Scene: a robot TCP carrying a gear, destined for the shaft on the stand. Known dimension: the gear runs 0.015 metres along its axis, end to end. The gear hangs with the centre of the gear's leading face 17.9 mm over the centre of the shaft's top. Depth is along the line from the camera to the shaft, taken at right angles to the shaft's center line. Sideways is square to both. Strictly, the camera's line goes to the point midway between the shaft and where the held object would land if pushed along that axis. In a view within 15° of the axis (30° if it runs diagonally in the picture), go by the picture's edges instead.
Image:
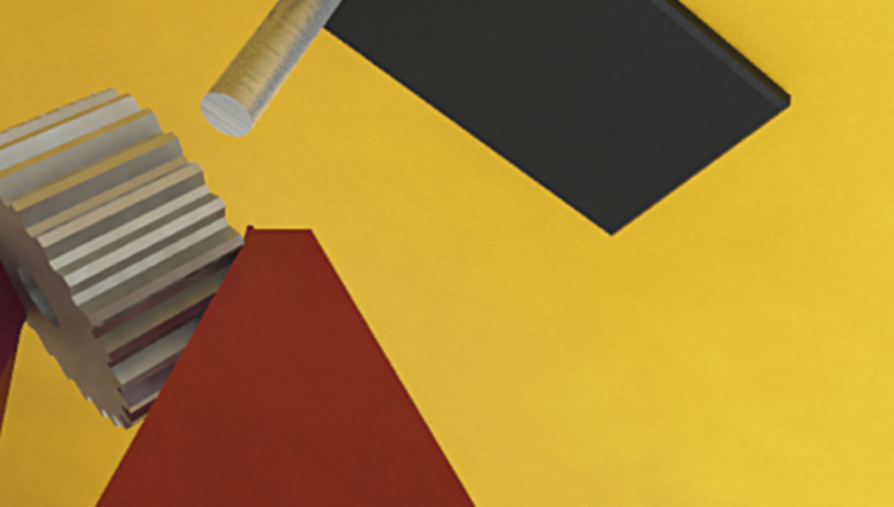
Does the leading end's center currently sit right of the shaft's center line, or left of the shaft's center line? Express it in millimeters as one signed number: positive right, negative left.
3
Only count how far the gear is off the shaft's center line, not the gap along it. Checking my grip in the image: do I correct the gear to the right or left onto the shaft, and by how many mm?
Left, 3 mm
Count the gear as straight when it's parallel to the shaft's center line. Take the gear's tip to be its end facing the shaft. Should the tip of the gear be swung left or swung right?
It should be swung left.
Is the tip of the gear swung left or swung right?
It's swung right.
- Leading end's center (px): (177, 225)
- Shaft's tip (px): (226, 114)
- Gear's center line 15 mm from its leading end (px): (40, 296)
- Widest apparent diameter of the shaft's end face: 57 px
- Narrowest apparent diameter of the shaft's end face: 35 px
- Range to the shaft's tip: 12.1 cm
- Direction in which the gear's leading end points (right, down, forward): [0.68, -0.48, 0.56]
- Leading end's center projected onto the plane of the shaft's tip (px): (251, 120)
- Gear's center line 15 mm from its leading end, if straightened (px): (101, 333)
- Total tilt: 30°
